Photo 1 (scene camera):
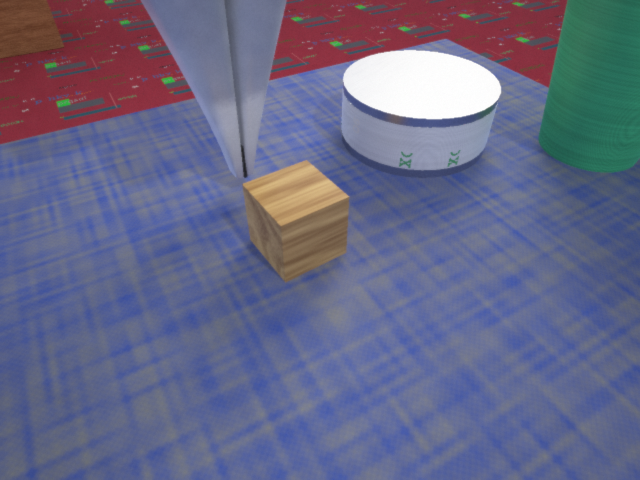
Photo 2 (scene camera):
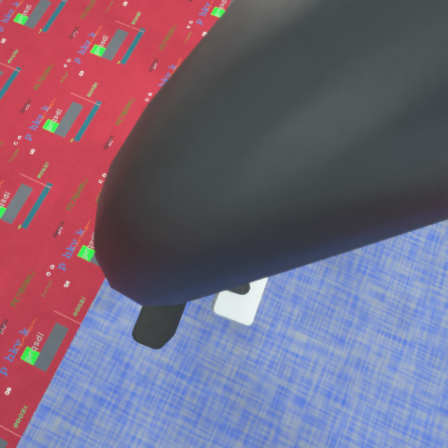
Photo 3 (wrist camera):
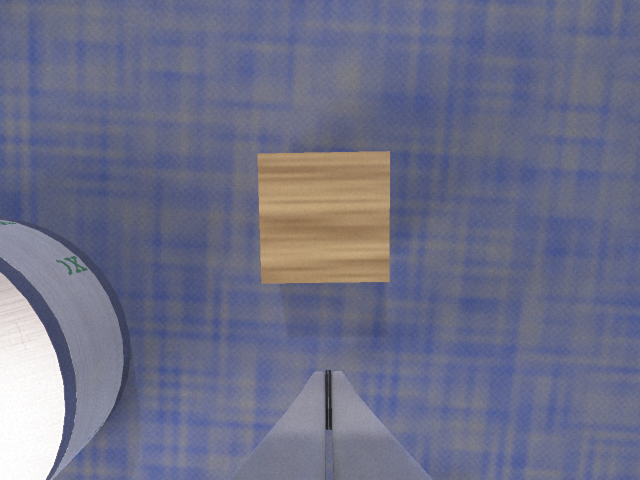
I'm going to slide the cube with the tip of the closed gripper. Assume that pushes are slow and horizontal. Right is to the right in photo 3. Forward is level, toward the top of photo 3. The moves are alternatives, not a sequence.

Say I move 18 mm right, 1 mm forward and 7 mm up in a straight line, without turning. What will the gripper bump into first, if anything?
Nothing

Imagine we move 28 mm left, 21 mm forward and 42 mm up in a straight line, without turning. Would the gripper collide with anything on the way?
No

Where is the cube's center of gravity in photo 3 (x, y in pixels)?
(324, 215)
